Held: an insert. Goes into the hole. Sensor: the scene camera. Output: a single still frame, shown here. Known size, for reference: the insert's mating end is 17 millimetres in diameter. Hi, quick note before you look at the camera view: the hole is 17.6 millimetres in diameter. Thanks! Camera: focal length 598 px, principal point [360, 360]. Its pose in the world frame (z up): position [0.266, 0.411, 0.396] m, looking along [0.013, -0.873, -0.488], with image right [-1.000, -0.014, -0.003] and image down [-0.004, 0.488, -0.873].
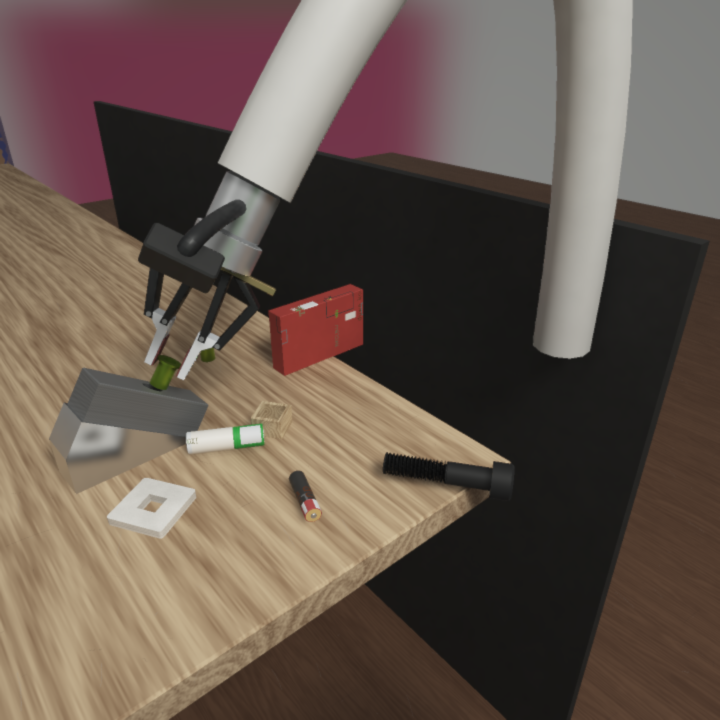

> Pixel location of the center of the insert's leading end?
[158, 385]
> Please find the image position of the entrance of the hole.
[152, 386]
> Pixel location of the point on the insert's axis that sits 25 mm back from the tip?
[169, 361]
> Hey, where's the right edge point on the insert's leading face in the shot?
[167, 389]
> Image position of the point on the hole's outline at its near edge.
[151, 389]
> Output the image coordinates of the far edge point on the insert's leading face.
[159, 382]
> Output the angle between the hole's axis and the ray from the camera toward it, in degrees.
76°
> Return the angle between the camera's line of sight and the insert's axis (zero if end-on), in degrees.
71°
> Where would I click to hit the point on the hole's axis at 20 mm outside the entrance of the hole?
[160, 367]
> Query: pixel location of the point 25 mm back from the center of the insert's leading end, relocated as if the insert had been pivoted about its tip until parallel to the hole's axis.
[168, 360]
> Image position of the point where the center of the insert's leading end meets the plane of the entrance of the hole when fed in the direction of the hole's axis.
[157, 387]
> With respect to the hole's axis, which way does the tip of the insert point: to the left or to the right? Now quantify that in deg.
left, 2°
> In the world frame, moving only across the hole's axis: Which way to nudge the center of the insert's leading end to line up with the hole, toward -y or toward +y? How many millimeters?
Unclear from this view: somewhere between 1.0 mm +y and 17.0 mm +y. I'd look again from closer, or from another side.
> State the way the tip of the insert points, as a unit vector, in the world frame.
[0.47, 0.30, -0.83]
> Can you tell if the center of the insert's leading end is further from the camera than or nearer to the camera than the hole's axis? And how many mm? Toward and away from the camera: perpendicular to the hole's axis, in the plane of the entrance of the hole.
Can't tell exactly from this view: probably between 4.0 mm nearer and 12.0 mm further. I'd look again from closer, or from another side.
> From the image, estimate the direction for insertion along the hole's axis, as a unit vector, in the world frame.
[0.41, 0.39, -0.83]
